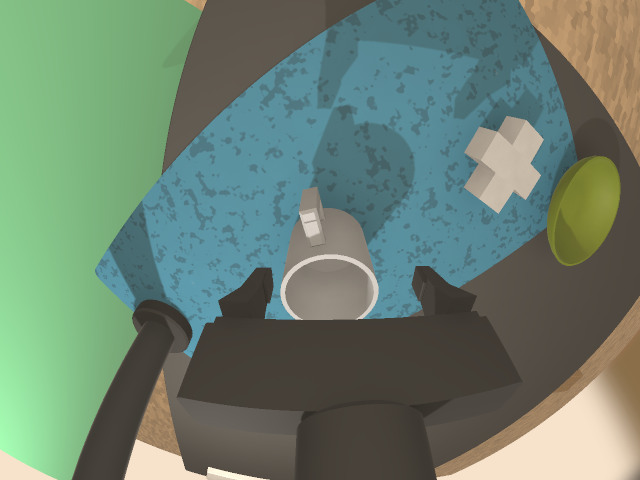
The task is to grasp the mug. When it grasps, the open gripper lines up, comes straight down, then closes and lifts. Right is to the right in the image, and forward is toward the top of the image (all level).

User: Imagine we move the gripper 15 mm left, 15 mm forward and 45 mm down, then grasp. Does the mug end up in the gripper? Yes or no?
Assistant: Yes

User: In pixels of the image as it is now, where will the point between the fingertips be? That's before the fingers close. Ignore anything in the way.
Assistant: (319, 222)

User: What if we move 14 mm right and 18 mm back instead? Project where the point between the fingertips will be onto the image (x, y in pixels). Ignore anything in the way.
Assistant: (364, 298)

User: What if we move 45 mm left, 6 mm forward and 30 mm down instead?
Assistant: (276, 243)

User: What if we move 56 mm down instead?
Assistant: (339, 233)

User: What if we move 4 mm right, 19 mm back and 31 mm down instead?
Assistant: (345, 272)
